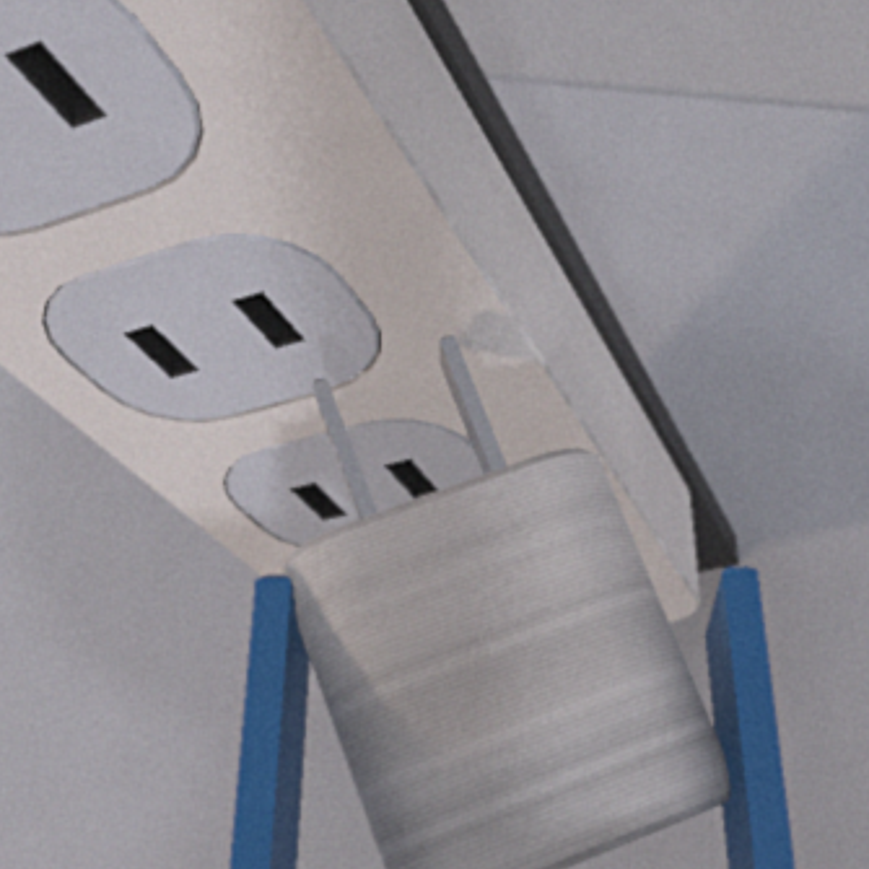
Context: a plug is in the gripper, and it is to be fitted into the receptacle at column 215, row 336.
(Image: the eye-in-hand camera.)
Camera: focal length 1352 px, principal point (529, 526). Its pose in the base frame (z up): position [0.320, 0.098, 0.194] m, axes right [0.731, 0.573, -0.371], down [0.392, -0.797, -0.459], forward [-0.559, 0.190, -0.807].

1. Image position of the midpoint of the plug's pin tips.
(383, 368)

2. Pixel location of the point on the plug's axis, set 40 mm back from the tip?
(535, 759)

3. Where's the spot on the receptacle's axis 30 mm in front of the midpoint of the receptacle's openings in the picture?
(184, 599)

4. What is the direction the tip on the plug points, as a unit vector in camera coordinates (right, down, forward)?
[-0.37, -0.91, 0.21]

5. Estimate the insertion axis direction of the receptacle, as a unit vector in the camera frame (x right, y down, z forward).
[-0.03, -0.86, 0.50]

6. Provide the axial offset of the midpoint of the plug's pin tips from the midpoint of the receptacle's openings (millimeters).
8 mm

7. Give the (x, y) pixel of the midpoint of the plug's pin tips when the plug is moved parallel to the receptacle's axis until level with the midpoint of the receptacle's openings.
(385, 306)

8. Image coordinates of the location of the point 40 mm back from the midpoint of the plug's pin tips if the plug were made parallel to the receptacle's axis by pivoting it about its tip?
(369, 763)

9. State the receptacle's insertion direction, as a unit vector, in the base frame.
[-0.64, 0.77, 0.00]

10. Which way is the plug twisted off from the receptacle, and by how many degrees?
Clockwise, 22°

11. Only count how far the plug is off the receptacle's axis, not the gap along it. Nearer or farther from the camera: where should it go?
farther

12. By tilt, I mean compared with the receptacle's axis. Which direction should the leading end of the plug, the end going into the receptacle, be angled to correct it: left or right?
right

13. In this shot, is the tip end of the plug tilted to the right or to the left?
It's tilted to the left.

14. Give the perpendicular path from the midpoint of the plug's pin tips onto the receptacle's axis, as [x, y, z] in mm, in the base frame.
[-13.9, -11.5, 2.7]

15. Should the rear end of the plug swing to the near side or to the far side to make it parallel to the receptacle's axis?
near side
